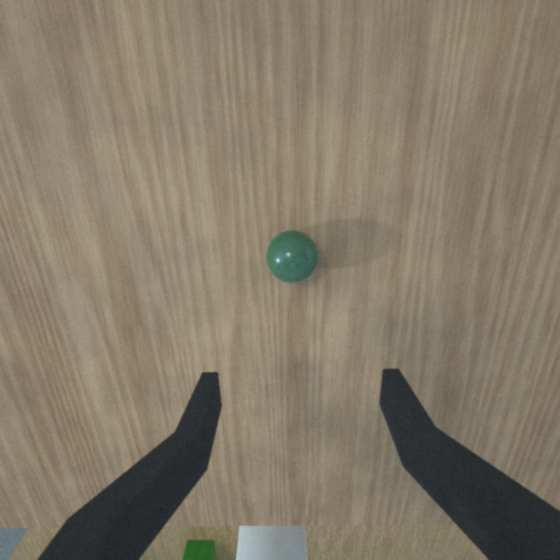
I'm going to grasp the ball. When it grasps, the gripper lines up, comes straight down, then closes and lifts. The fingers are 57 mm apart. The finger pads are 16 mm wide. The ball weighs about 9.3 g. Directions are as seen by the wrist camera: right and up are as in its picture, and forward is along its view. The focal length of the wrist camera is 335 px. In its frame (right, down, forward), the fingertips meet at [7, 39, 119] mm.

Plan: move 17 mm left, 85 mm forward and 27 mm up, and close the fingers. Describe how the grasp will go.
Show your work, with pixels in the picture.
Open fingertips: [216, 300] and [310, 297]
Their height above the table: 19 mm
Way in: clear.
Between the pads: nothing. They close 2 mm to the side of it.
Answer: The fingers miss it, and close on air.

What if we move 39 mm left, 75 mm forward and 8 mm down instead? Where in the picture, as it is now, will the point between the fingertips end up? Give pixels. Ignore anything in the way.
[225, 361]

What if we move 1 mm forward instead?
[300, 387]

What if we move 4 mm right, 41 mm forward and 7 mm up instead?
[304, 346]

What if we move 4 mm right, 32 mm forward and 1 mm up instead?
[303, 364]

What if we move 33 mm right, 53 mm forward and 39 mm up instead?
[359, 279]

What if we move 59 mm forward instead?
[293, 352]

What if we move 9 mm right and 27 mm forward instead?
[317, 368]

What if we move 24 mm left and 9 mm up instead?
[233, 362]
